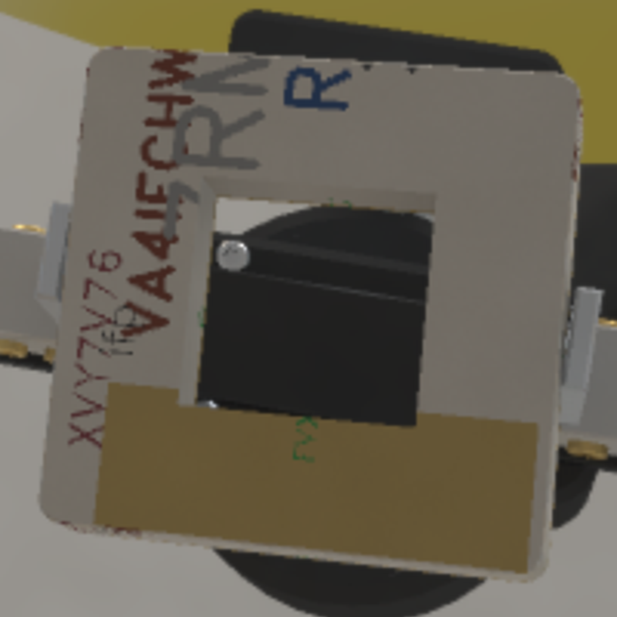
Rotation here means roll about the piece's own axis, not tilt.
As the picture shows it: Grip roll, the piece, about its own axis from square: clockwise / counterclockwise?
counterclockwise
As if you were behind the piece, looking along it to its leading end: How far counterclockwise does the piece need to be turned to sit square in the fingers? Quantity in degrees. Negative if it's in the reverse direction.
+4
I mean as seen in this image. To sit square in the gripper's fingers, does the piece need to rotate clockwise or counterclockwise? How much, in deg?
clockwise, 4°
